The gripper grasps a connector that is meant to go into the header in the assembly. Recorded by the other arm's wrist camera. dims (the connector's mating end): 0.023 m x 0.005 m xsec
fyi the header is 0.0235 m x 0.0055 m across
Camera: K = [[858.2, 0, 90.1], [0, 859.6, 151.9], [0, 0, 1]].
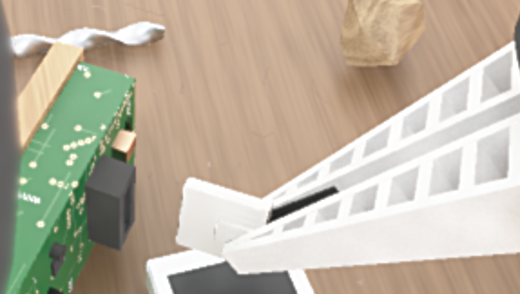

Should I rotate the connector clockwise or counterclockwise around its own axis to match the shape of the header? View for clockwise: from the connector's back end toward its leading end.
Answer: counterclockwise
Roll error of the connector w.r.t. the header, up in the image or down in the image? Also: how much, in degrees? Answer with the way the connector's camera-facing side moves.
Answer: up, 17.8 degrees
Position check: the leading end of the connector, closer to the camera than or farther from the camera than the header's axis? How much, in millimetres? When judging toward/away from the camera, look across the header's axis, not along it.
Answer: Hard to tell from this view: probably between 12.0 mm closer and 0.0 mm. A closer look or another angle would help.
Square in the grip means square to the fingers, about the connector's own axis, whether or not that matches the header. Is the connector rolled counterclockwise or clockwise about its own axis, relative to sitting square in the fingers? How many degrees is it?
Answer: clockwise, 5.3 degrees
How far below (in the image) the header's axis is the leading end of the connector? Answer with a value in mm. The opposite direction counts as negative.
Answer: -5.4
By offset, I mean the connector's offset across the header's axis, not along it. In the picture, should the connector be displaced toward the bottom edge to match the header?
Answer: Yes
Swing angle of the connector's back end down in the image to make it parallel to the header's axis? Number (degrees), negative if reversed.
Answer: 1.2
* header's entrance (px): (127, 210)
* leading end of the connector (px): (182, 210)
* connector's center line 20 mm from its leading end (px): (244, 231)
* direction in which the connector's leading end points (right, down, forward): [-0.90, -0.28, 0.33]
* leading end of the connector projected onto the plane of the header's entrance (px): (131, 193)
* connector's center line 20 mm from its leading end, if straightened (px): (244, 232)
